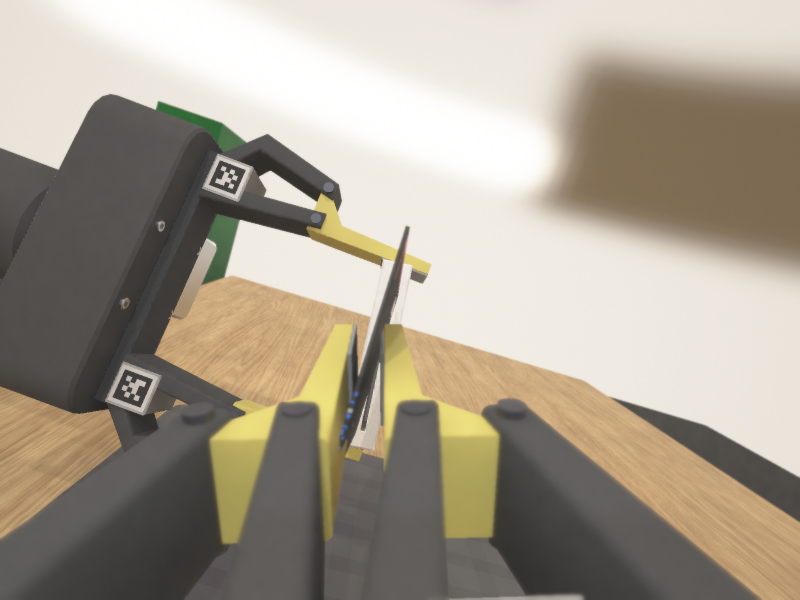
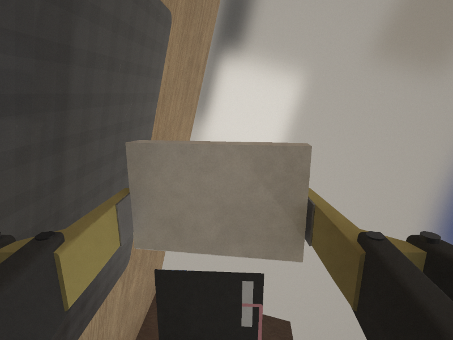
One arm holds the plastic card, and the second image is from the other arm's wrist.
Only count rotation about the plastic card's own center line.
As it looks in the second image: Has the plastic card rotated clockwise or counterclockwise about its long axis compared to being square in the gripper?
Counterclockwise
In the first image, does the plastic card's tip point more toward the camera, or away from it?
Away
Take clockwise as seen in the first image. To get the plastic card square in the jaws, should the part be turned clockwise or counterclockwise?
Counterclockwise
